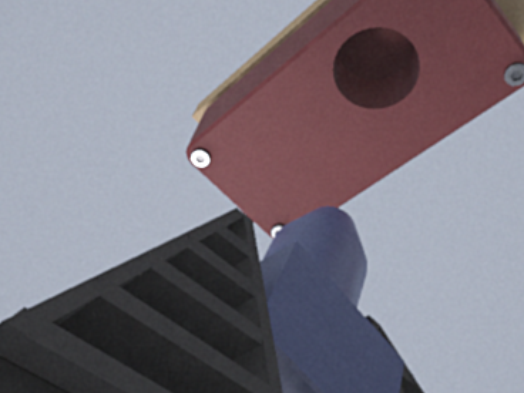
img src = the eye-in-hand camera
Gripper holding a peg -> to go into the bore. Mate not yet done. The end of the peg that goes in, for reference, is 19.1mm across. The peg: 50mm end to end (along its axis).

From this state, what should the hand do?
Swing the peg's back end 10° to the right, pivoting on its tip. Shift the peg 9.3 mm to the right and 7.7 mm toward the viewer. Then slide it straight in.
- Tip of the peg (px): (331, 227)
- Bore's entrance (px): (375, 69)
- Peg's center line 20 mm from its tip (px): (306, 288)
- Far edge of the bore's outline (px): (374, 109)
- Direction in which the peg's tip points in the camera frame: [0.30, -0.53, 0.79]
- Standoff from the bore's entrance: 65.1 mm
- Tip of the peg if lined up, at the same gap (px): (379, 197)
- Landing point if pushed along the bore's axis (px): (342, 94)
